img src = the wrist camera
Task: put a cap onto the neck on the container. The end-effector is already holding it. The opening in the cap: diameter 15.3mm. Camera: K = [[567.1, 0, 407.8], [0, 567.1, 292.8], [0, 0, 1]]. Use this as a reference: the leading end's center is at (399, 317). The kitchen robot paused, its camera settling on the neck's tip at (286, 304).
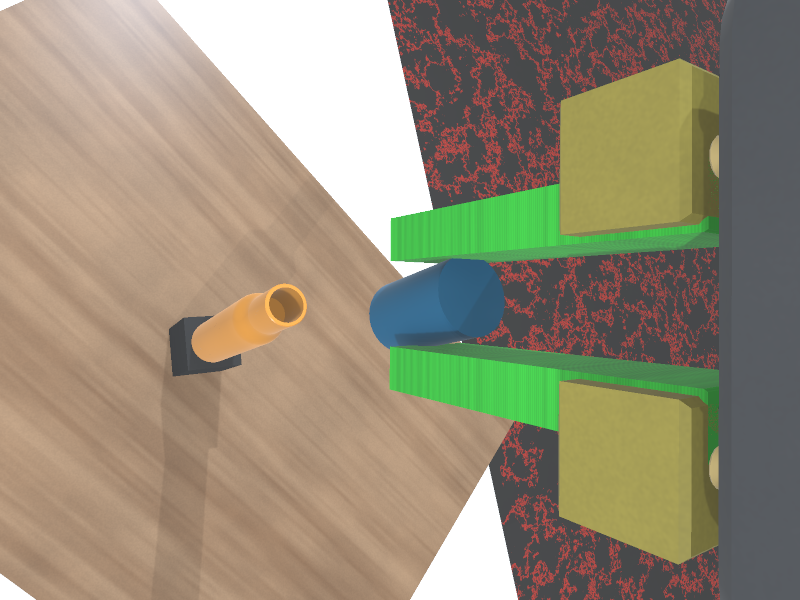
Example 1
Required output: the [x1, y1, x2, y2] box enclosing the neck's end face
[265, 283, 307, 326]

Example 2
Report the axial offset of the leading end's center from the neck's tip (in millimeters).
43.0

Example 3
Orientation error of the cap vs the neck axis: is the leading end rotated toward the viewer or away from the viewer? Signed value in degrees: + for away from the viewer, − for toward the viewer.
0

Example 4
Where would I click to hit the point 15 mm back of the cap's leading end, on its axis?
(433, 307)

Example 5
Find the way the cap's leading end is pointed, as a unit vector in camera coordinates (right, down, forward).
[-0.54, 0.19, 0.82]

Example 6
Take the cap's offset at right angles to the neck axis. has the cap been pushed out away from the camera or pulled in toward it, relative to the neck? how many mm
pushed out away from the camera, 8.9 mm

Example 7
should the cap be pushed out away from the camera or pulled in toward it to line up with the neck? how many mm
pulled in toward the camera, 8.9 mm

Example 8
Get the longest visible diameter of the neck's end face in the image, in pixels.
44

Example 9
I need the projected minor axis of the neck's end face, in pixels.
41

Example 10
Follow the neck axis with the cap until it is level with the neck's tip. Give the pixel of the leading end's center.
(328, 339)
